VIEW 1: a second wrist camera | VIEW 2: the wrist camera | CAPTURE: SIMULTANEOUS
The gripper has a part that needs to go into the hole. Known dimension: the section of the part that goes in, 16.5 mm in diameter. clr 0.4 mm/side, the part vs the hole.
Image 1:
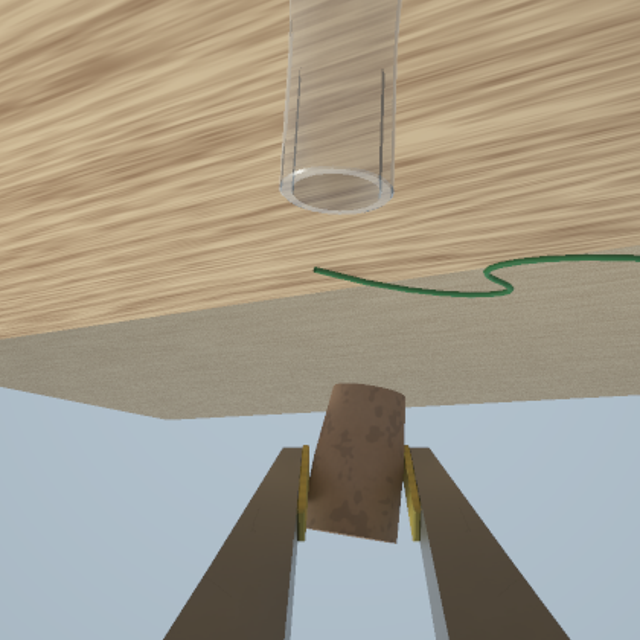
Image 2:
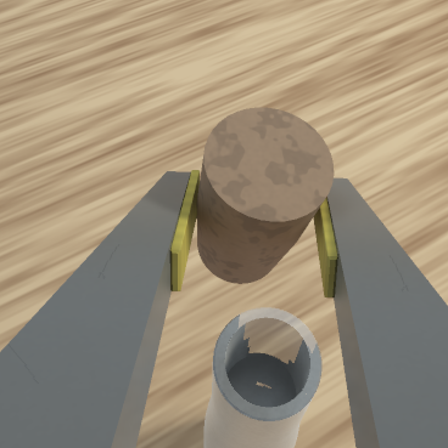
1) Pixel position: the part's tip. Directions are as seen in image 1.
x=369, y=392
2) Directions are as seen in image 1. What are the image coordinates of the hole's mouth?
x=336, y=193
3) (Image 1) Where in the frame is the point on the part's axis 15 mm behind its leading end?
x=357, y=473
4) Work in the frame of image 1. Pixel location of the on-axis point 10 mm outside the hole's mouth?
x=334, y=241
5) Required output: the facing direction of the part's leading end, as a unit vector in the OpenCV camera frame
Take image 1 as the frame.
[0.16, -0.94, 0.31]
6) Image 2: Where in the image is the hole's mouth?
x=267, y=360
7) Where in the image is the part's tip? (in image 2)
x=238, y=243
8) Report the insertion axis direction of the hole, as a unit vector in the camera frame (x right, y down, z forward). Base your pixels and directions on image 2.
[-0.06, 0.63, 0.78]
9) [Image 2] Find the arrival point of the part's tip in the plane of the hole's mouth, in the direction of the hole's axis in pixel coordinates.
x=231, y=320
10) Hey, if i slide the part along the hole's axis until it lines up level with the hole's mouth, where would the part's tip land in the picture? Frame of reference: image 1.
x=374, y=209
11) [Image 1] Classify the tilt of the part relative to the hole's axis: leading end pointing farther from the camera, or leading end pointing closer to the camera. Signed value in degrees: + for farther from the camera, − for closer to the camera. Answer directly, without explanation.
1
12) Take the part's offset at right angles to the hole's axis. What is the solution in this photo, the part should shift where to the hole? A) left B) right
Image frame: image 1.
A
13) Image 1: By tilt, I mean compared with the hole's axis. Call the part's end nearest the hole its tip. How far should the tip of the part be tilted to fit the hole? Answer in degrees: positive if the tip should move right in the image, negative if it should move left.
-7°
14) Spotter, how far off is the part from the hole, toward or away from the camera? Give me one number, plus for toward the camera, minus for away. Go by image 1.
-7.6 mm
